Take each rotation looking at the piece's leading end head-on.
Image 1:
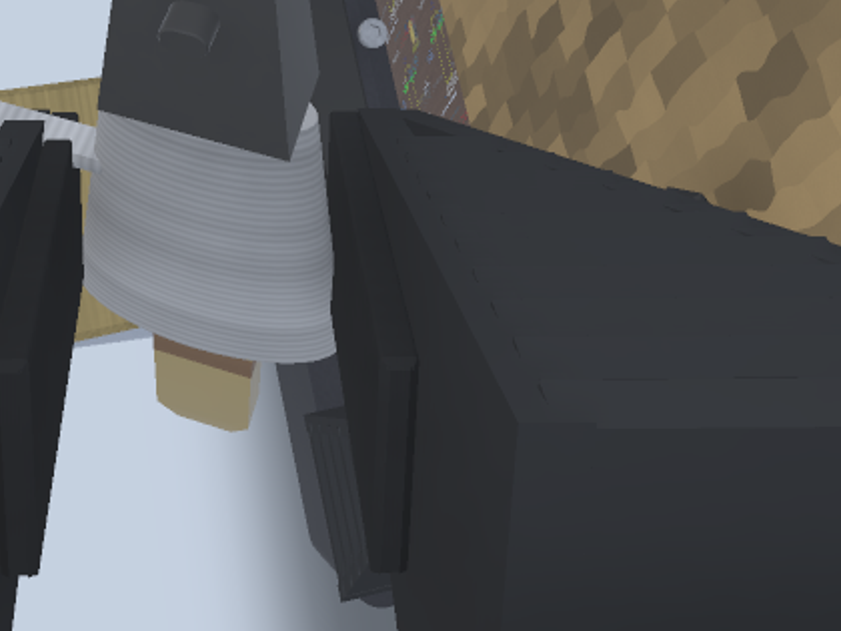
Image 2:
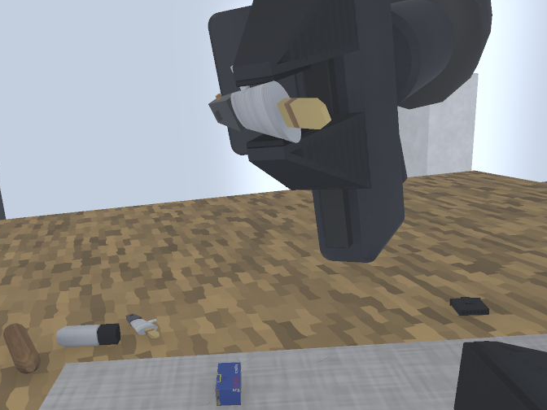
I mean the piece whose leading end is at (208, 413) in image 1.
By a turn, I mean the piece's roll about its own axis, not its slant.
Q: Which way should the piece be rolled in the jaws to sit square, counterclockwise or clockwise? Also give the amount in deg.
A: clockwise, 18°

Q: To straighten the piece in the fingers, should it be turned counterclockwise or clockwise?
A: clockwise
